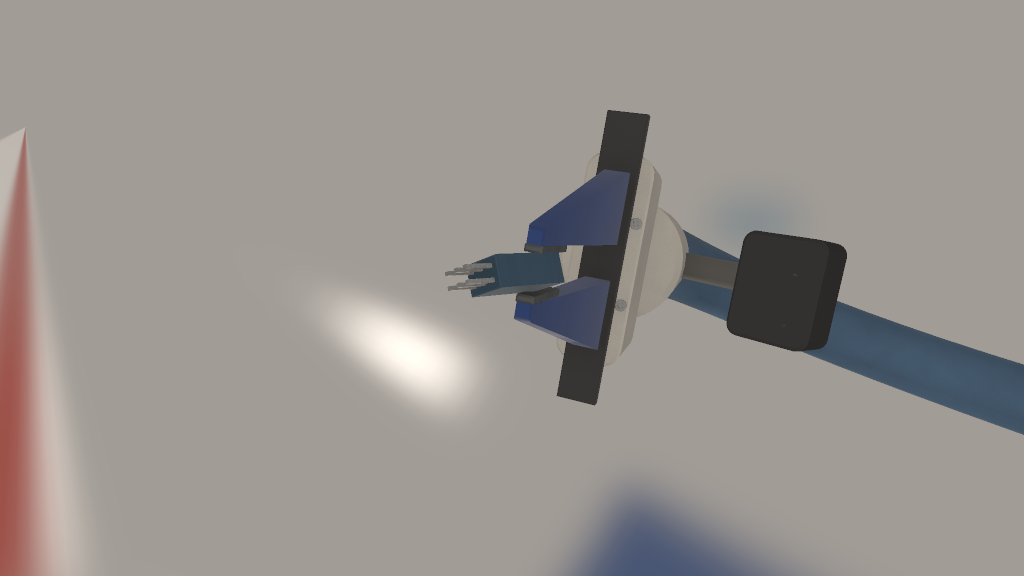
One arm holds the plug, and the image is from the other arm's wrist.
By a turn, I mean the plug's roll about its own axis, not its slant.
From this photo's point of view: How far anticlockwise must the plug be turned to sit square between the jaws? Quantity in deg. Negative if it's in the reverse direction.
-24
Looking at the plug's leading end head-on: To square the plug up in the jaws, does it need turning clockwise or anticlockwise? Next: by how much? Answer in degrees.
24 degrees clockwise
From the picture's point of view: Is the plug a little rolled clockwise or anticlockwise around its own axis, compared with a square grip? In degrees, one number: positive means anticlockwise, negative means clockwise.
24
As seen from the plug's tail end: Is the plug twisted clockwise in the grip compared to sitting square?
Yes
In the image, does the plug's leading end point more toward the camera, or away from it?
Toward
